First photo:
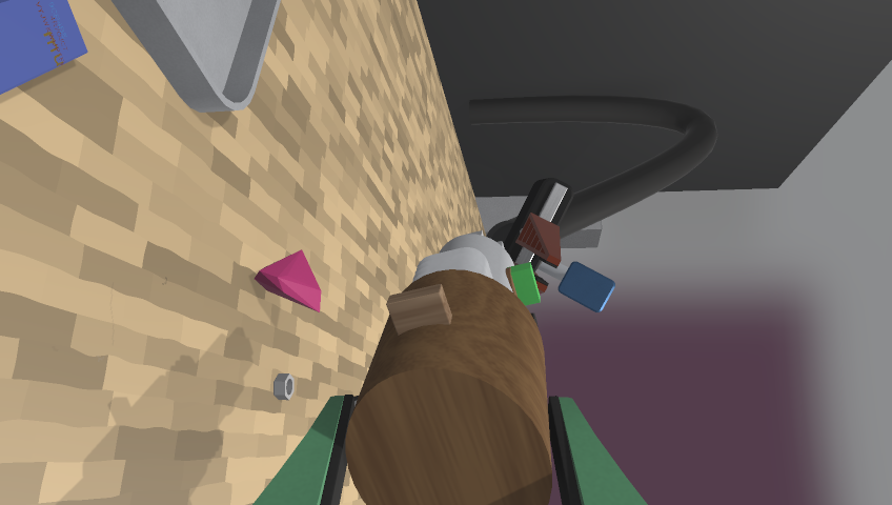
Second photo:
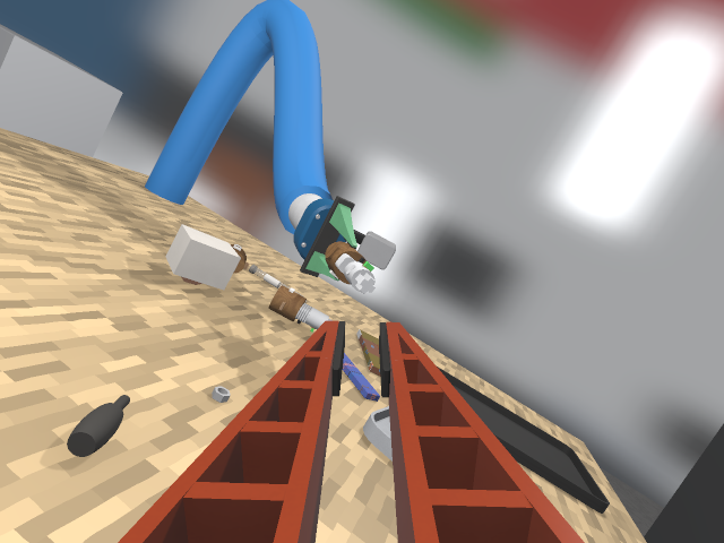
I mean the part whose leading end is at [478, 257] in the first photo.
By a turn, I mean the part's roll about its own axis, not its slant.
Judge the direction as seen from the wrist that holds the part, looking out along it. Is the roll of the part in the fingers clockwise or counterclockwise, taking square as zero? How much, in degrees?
17 degrees counterclockwise

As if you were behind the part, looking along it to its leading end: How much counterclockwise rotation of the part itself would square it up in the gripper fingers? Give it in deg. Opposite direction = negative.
-17

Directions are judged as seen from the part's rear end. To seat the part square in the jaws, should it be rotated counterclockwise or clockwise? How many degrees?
17 degrees clockwise

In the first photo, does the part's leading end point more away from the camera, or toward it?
away

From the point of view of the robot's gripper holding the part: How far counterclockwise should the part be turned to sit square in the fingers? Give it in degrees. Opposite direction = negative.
-17
